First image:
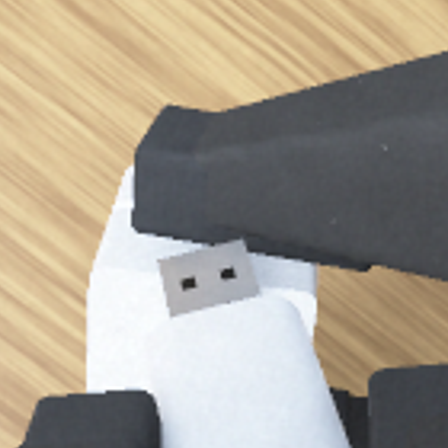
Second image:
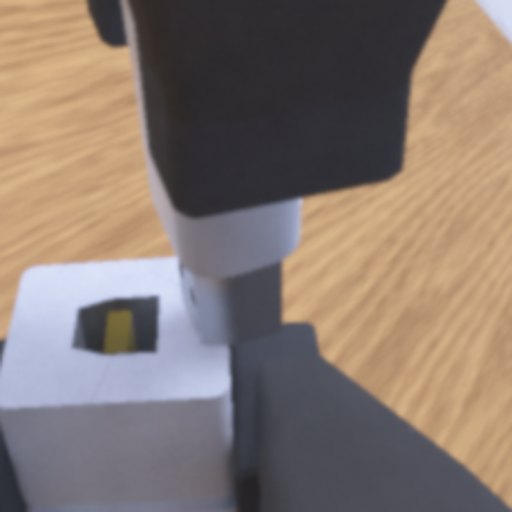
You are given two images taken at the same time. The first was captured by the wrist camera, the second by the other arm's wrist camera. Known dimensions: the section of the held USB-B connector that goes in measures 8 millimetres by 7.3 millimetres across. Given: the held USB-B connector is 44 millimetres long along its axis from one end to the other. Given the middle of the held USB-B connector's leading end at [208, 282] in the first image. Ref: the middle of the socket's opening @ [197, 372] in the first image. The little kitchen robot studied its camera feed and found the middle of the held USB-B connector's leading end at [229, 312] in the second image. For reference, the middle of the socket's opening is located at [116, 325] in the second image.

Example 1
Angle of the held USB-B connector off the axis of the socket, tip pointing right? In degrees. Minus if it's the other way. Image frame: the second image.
1.3
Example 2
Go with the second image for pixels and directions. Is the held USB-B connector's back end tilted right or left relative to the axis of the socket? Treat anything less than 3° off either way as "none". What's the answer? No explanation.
none
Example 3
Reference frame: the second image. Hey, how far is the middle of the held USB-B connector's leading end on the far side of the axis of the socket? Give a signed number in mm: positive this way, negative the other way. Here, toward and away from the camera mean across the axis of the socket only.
-1.3
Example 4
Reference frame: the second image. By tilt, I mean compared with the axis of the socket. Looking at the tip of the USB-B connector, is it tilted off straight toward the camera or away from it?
Away
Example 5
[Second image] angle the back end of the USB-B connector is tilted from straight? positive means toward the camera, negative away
+12.5°
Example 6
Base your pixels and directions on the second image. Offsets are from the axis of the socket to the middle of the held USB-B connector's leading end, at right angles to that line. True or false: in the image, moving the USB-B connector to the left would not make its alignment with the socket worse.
True
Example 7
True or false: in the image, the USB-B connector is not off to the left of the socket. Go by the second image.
True
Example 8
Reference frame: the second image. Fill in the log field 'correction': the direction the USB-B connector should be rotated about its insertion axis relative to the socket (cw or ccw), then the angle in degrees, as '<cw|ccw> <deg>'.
cw 16.7
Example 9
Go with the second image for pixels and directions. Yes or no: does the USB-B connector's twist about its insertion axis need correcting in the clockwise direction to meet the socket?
Yes
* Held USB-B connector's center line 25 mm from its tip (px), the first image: [252, 441]
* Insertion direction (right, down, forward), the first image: [0.00, -0.58, 0.81]
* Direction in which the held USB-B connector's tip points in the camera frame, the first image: [-0.22, -0.60, 0.77]
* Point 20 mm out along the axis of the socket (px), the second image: [83, 125]
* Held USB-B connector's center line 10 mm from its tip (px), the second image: [224, 234]
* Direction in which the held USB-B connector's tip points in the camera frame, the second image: [0.10, 0.56, 0.83]
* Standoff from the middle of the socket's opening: 1.0 mm
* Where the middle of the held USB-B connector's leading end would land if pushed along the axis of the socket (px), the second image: [229, 321]
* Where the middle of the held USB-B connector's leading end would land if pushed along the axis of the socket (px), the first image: [209, 277]
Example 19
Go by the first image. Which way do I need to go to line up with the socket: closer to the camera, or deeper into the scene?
Deeper into the scene.
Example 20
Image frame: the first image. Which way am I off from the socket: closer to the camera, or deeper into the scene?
Closer to the camera.
